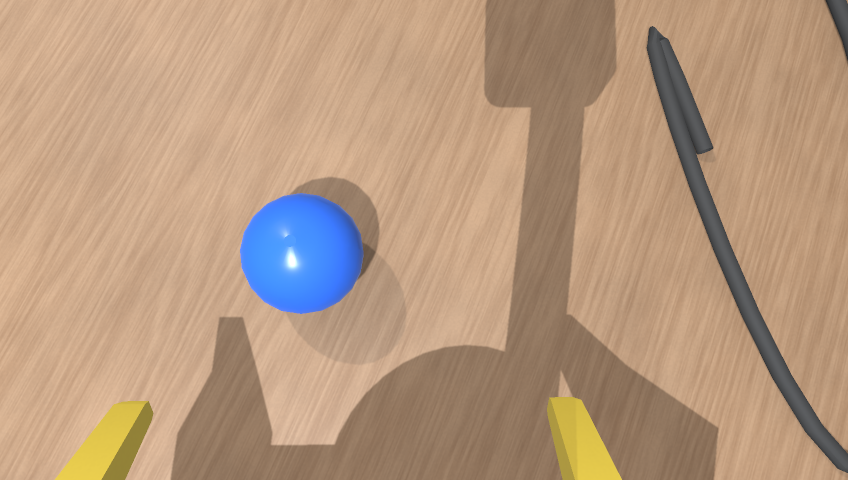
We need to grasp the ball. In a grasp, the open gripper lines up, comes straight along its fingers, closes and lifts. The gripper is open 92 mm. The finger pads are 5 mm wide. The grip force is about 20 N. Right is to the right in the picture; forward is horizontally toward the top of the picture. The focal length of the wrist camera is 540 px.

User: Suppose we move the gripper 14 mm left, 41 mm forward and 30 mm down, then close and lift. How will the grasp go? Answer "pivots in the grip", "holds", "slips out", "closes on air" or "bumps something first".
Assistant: holds
